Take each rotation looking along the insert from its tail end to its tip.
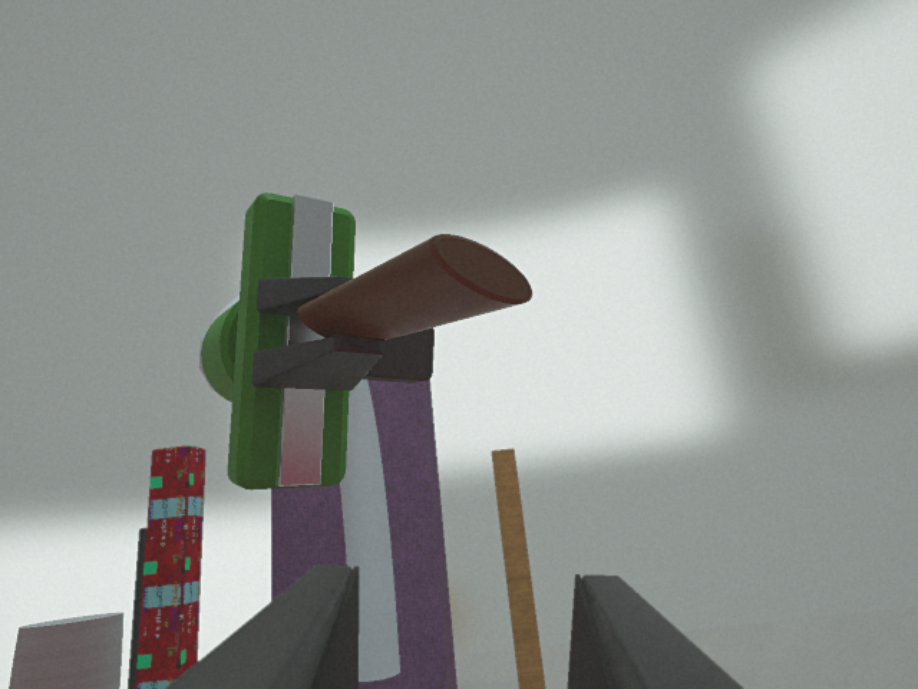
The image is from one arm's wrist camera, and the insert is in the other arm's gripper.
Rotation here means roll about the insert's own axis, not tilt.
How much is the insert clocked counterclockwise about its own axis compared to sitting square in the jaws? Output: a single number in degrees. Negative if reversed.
16
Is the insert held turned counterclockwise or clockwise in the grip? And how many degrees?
16° counterclockwise
